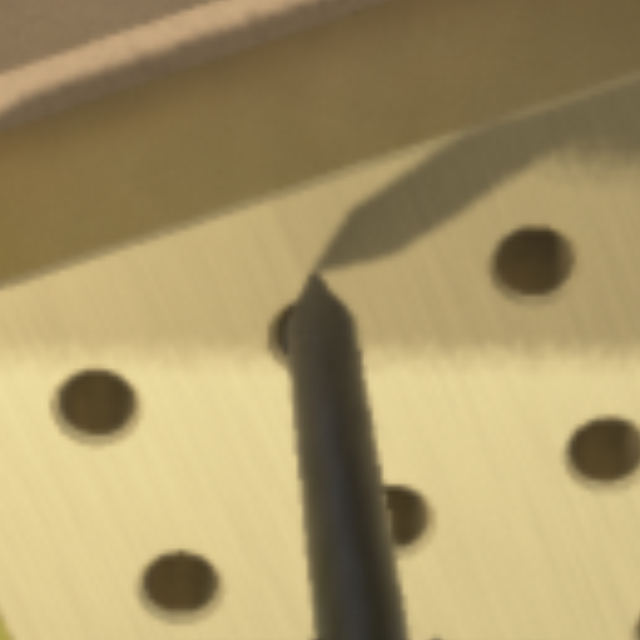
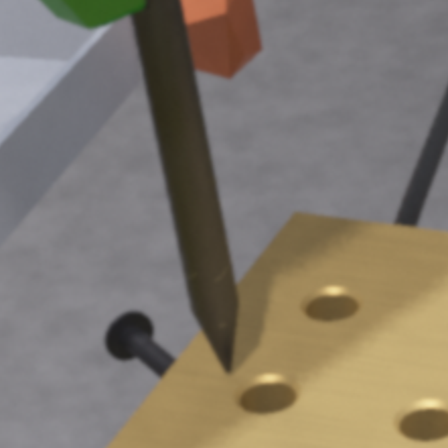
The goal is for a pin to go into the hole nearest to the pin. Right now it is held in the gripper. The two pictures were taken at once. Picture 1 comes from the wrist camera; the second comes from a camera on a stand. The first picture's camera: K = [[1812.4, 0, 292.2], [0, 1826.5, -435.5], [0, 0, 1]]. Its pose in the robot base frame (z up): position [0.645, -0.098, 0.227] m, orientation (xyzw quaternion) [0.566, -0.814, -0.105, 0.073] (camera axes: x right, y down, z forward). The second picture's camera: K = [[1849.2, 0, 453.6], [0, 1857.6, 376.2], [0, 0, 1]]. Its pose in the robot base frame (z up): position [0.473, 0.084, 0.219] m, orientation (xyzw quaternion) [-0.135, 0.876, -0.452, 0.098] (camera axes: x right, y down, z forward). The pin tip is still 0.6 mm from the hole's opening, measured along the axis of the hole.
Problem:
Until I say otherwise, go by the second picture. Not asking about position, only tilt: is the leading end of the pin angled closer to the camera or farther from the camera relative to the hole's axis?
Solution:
closer
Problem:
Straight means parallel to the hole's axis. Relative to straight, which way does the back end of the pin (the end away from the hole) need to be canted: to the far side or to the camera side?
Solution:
Camera side
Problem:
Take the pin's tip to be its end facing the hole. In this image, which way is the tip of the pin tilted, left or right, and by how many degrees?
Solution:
Right, 2.7 degrees
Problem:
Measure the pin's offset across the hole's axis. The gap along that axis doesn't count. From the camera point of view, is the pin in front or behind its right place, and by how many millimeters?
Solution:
Behind, 4.6 mm
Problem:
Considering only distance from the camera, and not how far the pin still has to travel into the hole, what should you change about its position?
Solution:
Move it closer to the camera
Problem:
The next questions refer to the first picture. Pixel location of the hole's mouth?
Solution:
(313, 337)
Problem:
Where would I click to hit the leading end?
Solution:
(313, 276)
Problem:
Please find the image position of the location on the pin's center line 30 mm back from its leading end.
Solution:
(345, 516)
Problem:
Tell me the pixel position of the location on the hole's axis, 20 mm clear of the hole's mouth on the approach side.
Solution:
(316, 527)
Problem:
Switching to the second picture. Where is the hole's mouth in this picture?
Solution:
(267, 394)
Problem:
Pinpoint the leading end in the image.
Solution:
(228, 371)
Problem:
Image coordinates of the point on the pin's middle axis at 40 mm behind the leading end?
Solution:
(159, 27)
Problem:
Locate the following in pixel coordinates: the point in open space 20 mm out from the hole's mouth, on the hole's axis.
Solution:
(247, 238)
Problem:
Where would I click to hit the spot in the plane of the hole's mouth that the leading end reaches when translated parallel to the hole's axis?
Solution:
(228, 375)
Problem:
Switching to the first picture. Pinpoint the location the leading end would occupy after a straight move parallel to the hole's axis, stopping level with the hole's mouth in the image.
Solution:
(313, 271)
